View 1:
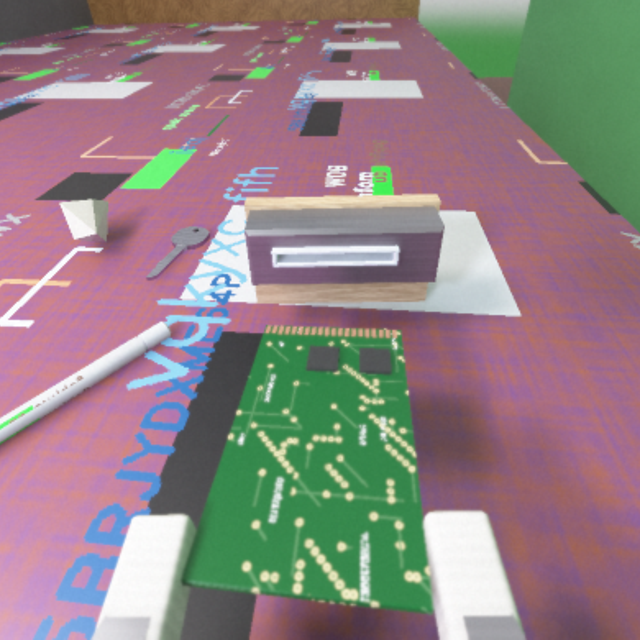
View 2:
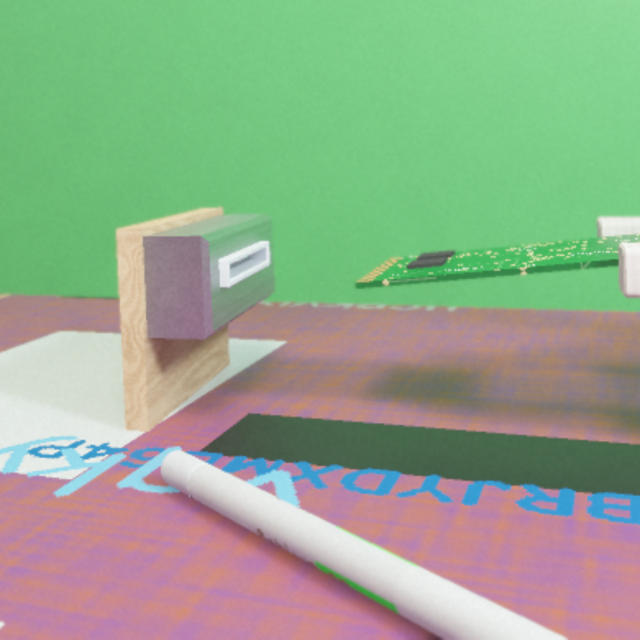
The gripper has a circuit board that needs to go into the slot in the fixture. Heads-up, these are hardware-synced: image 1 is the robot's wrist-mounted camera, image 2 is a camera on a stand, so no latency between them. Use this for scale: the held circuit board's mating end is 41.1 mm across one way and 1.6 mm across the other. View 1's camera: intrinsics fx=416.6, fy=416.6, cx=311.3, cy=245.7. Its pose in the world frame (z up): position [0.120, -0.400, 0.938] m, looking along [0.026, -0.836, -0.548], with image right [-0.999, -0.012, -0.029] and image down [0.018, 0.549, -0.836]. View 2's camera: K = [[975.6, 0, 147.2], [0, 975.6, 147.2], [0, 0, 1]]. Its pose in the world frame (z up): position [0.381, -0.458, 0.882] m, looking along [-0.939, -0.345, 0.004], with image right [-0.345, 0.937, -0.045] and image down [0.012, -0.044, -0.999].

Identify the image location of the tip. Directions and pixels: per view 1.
(332, 329)
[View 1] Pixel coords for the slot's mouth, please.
(335, 258)
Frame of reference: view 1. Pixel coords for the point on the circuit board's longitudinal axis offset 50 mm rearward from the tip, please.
(314, 487)
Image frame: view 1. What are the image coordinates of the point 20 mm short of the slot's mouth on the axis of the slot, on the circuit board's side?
(337, 293)
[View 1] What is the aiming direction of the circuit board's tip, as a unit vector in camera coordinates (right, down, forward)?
[0.11, -0.46, 0.88]
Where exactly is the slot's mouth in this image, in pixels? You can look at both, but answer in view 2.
(250, 262)
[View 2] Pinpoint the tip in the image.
(373, 272)
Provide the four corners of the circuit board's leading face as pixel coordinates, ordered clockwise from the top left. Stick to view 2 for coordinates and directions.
(354, 282), (389, 258), (390, 263), (355, 289)
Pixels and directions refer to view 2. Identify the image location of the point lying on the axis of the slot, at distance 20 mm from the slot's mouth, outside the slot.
(322, 262)
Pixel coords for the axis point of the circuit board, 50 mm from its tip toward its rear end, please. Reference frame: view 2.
(576, 253)
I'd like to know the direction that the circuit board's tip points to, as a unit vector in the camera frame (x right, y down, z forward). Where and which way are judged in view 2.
[-0.89, 0.15, 0.43]
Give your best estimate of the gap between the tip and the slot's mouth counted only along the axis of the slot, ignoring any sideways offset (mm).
34.0 mm
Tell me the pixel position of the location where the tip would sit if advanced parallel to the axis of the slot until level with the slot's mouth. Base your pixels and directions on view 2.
(249, 272)
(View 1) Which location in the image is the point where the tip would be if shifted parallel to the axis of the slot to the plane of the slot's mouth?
(329, 264)
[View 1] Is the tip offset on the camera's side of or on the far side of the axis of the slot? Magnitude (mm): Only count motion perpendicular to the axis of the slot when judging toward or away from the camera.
far side, 2.4 mm
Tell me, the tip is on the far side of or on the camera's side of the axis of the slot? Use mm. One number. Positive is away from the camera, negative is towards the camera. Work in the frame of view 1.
2.4
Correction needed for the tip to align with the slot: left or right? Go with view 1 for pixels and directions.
right
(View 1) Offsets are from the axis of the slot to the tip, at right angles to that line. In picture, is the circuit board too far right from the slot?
No
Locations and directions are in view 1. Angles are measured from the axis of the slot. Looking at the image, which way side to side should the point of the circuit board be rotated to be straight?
Left
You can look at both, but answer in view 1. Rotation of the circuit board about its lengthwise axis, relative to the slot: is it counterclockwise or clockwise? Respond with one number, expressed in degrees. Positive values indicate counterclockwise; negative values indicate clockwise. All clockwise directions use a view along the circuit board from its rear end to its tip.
1
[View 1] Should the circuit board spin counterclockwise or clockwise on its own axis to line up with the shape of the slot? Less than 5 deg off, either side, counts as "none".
none
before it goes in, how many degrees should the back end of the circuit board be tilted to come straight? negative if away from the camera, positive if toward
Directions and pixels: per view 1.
-6°
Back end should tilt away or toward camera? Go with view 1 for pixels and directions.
away
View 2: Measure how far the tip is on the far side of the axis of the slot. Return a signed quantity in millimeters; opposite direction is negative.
-1.8
